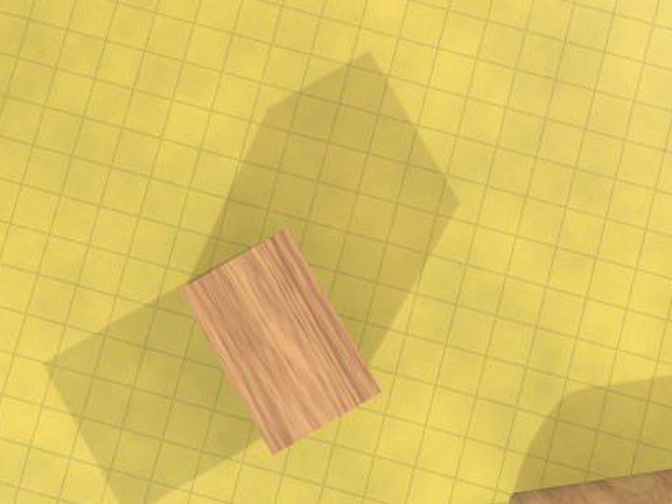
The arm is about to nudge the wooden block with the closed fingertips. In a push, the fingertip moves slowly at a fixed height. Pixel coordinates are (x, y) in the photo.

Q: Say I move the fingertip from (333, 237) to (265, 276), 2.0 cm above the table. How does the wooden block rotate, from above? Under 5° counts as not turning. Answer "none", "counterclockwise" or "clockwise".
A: counterclockwise
